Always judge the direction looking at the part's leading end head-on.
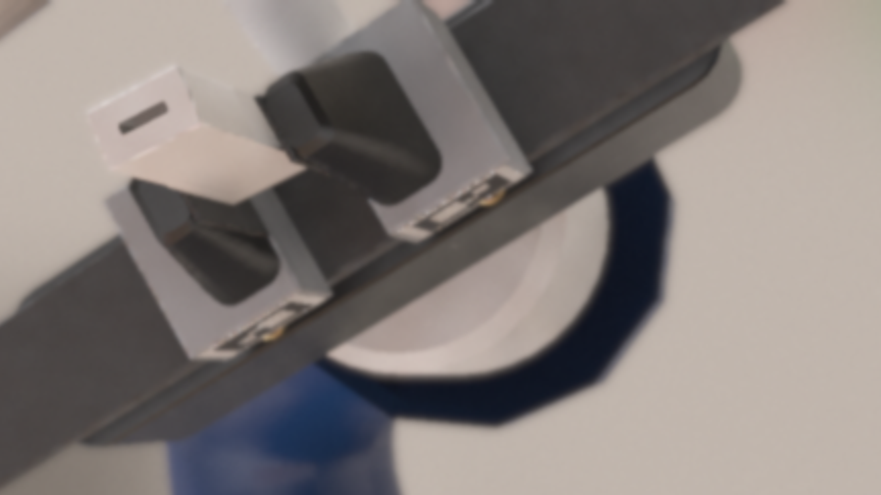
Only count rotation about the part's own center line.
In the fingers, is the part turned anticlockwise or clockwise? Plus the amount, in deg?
7 degrees clockwise
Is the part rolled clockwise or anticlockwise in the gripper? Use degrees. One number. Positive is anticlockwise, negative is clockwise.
-7
